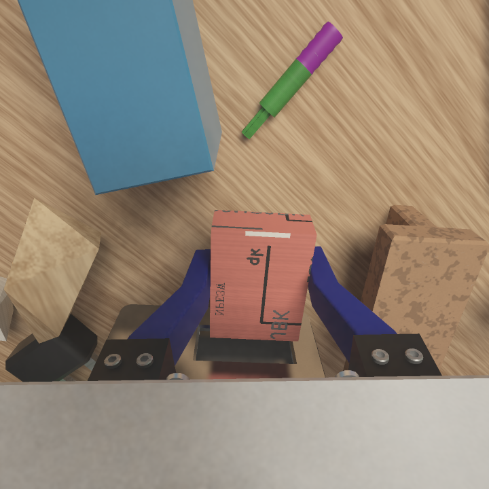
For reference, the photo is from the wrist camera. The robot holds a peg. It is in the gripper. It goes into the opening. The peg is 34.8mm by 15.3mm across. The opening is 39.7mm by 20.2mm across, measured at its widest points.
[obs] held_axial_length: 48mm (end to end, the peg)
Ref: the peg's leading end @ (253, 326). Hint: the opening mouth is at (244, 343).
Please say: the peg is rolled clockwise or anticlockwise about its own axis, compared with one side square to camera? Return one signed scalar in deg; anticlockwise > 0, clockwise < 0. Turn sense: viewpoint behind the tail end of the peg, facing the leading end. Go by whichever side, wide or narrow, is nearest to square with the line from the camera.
5
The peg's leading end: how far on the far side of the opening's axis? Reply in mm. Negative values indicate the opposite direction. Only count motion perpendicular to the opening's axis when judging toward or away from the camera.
-1.2
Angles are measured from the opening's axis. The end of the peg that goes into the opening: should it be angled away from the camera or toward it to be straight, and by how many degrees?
Toward the camera, 4°
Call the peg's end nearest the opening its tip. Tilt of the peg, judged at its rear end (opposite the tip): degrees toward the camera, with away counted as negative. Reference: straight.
4°
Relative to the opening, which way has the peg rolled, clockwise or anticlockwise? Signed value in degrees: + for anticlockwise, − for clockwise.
-1
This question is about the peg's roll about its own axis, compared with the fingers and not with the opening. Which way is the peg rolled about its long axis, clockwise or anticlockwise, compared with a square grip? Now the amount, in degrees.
Anticlockwise, 1°
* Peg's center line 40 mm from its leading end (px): (261, 241)
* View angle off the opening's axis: 49°
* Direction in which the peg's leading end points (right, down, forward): [-0.06, 0.86, 0.50]
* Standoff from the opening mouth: 10.6 mm
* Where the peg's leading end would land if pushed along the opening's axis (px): (251, 345)
